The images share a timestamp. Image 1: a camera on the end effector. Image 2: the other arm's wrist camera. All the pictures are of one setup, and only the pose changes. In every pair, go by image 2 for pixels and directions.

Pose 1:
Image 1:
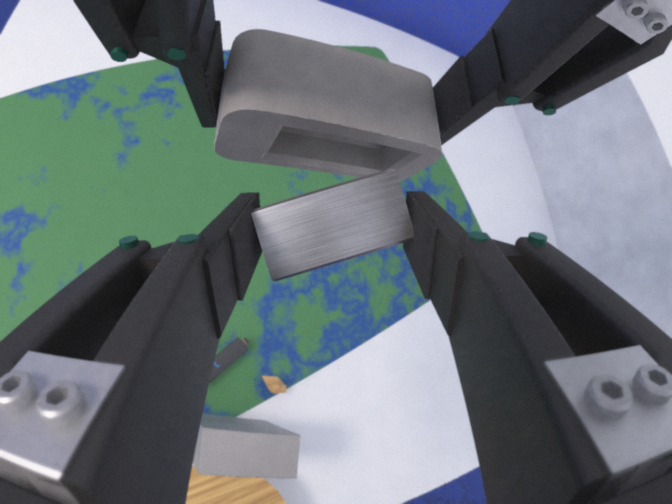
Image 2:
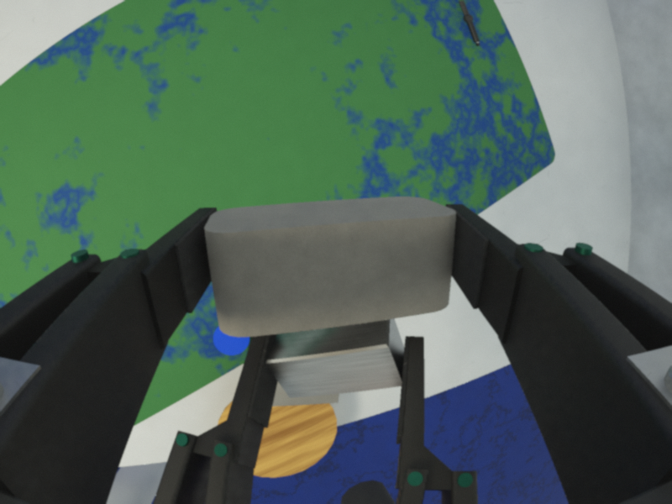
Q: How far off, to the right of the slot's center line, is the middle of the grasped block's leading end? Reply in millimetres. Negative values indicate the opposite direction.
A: -6.5
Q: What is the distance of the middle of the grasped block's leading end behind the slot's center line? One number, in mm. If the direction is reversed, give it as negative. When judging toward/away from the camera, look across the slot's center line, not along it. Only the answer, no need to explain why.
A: -0.9
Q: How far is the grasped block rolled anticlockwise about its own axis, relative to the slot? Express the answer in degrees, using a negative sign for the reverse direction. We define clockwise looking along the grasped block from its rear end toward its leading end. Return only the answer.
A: 23
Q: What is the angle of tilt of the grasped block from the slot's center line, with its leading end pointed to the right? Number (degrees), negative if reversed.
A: -19
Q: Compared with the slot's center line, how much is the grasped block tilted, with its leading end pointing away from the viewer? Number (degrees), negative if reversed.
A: -11

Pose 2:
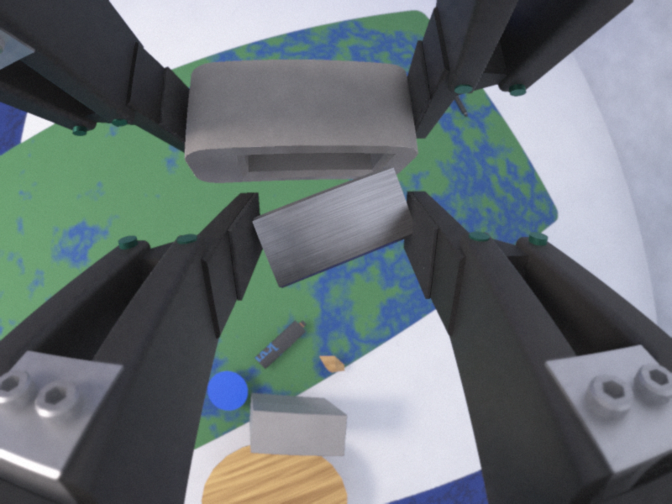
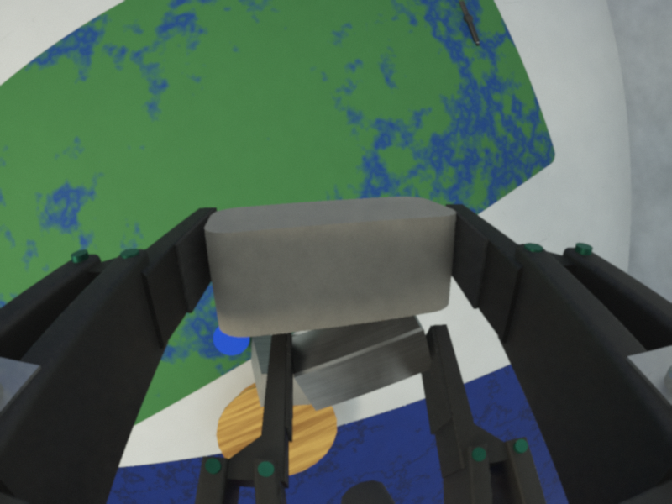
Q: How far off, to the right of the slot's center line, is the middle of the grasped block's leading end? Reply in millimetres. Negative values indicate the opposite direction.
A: 2.2
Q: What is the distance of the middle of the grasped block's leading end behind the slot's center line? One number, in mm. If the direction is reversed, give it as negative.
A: -5.1
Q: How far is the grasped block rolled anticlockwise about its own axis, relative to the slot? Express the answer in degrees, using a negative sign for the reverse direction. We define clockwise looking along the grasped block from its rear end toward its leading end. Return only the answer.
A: 5
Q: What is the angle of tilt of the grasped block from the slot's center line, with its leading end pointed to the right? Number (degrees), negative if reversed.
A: -16
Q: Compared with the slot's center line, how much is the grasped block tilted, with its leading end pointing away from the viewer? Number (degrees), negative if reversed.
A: -15
